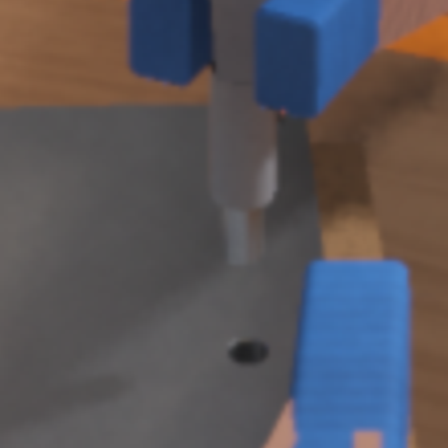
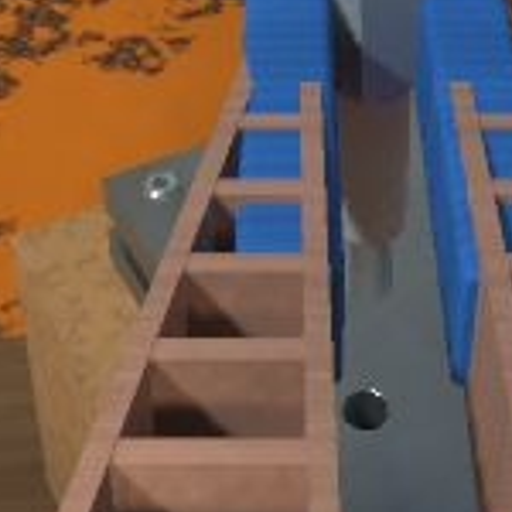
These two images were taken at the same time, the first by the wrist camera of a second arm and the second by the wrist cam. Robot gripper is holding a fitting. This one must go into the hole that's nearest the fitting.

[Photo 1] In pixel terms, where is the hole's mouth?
(248,351)
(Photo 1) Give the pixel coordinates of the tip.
(242,253)
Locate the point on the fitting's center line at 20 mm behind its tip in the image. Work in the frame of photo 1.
(242,104)
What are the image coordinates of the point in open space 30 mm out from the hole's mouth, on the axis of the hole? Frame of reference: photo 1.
(249,138)
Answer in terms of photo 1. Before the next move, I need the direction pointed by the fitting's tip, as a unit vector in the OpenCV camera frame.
[-0.07, 0.79, 0.61]
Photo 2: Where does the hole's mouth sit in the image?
(366,409)
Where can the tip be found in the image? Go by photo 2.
(368,285)
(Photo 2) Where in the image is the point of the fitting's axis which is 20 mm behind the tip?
(371,120)
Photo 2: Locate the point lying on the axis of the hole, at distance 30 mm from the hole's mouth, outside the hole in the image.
(373,186)
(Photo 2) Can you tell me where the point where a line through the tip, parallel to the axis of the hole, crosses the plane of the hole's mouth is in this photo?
(364,395)
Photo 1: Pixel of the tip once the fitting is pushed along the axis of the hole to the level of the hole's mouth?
(242,360)
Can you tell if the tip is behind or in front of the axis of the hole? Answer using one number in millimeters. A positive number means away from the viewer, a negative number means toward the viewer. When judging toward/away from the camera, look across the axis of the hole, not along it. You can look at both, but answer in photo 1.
-2
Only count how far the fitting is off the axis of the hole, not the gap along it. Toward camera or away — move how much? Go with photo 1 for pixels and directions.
2 mm away from the camera.
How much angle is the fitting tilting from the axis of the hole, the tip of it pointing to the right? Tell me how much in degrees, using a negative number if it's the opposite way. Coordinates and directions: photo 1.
0
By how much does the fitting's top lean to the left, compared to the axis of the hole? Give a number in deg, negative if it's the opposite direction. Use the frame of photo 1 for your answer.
0
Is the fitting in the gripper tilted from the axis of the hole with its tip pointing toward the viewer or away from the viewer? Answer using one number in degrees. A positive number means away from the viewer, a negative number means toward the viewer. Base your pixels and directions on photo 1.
1
